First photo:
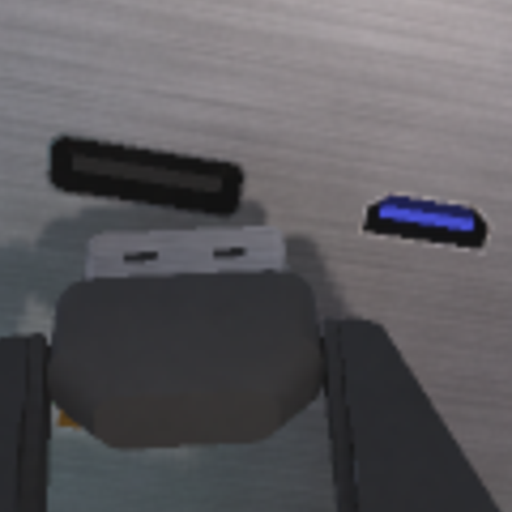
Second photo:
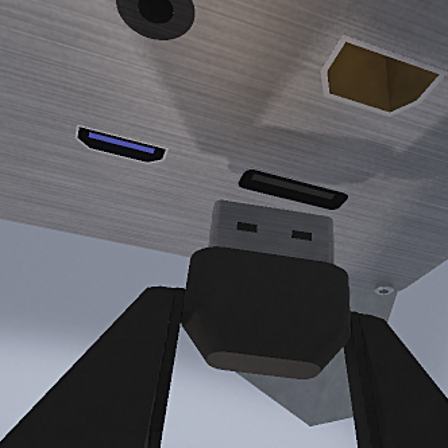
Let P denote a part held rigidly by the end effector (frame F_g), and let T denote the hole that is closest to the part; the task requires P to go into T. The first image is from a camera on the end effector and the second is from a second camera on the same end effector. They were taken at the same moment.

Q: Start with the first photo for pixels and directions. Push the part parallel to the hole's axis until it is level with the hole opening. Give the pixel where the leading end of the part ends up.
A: (191, 215)
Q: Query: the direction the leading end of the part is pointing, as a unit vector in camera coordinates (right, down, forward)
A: [-0.09, -0.65, 0.76]
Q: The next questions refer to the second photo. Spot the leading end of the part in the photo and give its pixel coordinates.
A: (272, 218)
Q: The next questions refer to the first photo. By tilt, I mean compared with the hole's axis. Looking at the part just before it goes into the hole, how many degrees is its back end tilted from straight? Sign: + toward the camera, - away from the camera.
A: -6°
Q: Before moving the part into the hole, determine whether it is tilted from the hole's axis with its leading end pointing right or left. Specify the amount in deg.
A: 4 degrees left
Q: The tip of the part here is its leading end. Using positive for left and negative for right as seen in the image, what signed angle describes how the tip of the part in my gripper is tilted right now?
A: 4°
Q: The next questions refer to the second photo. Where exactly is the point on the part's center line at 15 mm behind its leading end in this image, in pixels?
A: (268, 290)
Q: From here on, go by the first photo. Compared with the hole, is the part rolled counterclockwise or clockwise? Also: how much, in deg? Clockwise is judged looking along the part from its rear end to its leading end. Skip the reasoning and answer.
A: 11 degrees counterclockwise
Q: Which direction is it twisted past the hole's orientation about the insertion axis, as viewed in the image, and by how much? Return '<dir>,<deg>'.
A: counterclockwise,11
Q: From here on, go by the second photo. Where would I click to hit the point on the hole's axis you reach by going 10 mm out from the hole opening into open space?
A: (293, 235)
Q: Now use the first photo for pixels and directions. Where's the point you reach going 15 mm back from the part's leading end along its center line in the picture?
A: (187, 334)
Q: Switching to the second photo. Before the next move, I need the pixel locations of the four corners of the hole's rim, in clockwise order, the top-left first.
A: (246, 167), (351, 194), (336, 211), (235, 186)
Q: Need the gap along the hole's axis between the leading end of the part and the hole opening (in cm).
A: 0.98
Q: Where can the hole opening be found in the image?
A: (293, 190)
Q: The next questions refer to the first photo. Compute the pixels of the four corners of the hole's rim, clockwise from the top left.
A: (52, 134), (244, 165), (236, 217), (48, 188)
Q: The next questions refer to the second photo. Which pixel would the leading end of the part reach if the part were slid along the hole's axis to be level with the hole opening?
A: (274, 172)
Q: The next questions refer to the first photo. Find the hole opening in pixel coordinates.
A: (146, 176)
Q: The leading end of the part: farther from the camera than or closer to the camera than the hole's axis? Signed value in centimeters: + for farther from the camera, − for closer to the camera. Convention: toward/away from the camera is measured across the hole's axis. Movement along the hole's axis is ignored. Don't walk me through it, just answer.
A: 0.37
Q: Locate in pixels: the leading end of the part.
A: (187, 252)
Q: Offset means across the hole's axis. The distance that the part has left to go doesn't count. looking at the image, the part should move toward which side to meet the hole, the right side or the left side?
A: the left side
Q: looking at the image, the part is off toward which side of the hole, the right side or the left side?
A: the right side
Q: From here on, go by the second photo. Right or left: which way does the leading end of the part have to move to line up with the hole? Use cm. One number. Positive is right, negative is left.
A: 0.37
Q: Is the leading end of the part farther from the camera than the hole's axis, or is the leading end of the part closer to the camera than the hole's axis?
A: closer
